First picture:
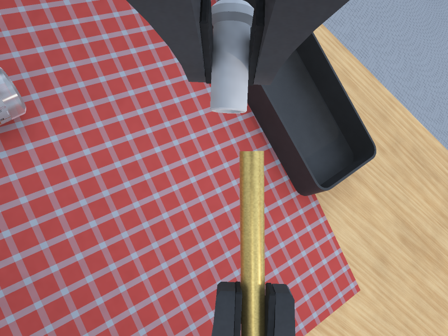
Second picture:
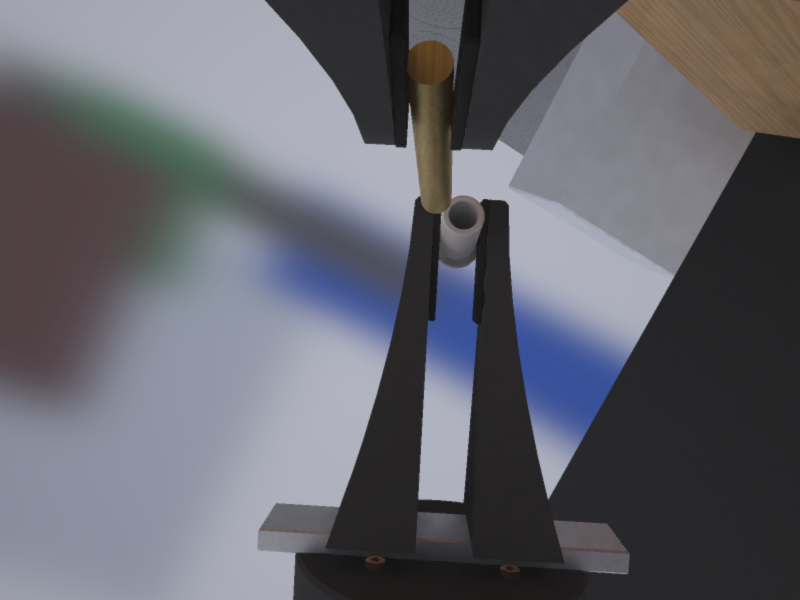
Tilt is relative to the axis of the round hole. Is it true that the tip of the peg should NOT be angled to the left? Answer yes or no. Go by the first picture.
yes

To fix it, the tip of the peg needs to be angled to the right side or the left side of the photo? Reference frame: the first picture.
It needs to be angled to the right side.

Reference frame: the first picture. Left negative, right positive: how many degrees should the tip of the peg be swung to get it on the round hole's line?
3.0°

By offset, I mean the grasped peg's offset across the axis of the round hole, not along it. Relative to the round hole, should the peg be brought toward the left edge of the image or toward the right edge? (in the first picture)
It should be brought toward the left edge.

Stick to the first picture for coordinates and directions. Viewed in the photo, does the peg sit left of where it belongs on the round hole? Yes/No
No
